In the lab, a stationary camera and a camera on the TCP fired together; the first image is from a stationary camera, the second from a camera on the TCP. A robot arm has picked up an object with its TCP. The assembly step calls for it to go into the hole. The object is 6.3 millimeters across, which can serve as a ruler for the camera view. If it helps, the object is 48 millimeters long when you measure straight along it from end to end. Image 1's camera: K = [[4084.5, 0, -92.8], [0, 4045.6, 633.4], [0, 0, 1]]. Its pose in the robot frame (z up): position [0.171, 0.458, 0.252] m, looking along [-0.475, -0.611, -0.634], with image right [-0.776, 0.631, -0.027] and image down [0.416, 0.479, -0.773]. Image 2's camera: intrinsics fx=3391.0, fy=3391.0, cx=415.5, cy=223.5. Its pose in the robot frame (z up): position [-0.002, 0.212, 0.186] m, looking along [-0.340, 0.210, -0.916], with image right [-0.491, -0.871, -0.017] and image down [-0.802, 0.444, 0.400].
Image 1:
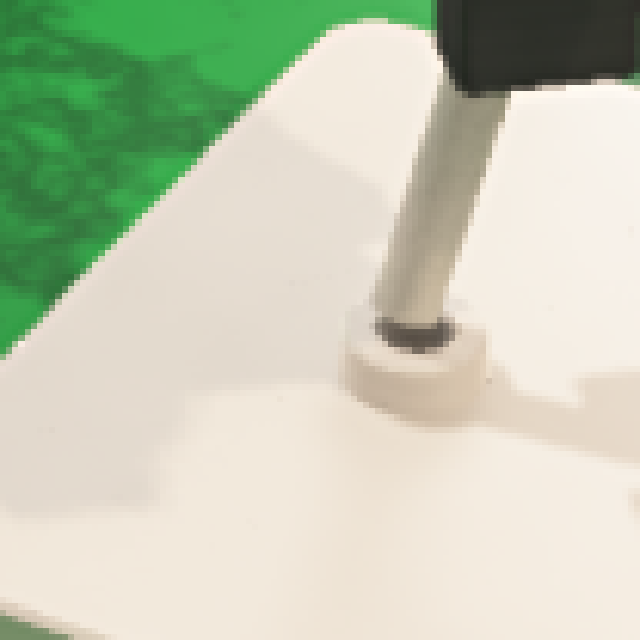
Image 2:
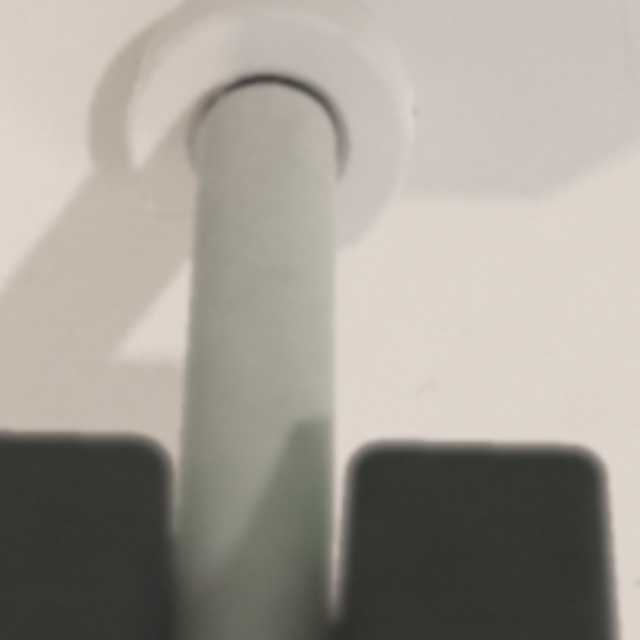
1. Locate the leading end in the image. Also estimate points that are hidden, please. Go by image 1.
[405, 308]
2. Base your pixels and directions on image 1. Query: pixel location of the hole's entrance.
[416, 327]
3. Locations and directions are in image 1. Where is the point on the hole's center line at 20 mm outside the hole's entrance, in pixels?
[428, 139]
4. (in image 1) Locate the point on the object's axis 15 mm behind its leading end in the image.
[451, 163]
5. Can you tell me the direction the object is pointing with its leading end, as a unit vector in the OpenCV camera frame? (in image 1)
[-0.20, 0.80, 0.56]
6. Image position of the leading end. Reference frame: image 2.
[267, 140]
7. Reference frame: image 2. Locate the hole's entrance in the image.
[267, 144]
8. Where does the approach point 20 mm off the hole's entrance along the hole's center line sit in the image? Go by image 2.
[240, 328]
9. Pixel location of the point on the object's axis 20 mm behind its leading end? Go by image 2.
[258, 424]
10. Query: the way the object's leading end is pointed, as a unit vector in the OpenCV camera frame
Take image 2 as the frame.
[-0.02, -0.60, 0.80]
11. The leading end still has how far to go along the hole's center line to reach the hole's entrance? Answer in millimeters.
2.2 mm
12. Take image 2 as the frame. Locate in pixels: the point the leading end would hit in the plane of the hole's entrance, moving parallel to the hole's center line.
[270, 122]
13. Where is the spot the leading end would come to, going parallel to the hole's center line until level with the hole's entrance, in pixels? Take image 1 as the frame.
[403, 328]
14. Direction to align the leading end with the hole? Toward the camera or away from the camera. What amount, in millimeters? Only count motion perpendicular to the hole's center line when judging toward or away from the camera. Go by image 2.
away, 1.1 mm
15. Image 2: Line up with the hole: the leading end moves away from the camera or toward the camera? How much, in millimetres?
away, 1.1 mm
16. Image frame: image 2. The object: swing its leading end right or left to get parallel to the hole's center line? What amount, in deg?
right, 3.9°
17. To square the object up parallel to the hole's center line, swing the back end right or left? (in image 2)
left
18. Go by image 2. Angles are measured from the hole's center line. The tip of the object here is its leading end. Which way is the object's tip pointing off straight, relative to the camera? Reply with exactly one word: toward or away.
toward
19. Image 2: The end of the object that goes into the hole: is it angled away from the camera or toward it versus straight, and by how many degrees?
Toward the camera, 13.1°
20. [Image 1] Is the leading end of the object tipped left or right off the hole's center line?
left
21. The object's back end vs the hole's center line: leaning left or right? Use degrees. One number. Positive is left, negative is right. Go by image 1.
-12.4
